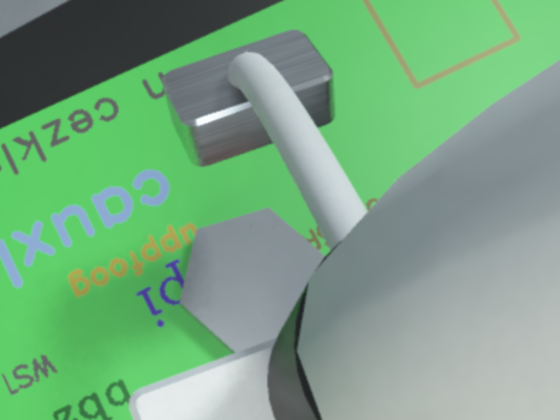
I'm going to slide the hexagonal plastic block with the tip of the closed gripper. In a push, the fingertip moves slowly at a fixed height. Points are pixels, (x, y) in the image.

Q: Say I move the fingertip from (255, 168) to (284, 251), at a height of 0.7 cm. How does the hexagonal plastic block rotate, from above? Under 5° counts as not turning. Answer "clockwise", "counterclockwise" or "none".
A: clockwise
